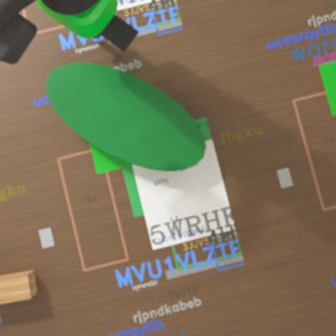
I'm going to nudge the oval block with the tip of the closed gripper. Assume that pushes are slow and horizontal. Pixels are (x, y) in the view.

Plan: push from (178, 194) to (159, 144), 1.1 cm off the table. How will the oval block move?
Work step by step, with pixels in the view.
In the view, it goes mostly up.
The center of mass is at (126, 117).
The push's line passes right of the center of mass.
Pushing up, right of the center of mass, turns it counterclockwise.
Answer: It slides, and turns counterclockwise by about 15° (seen from above).
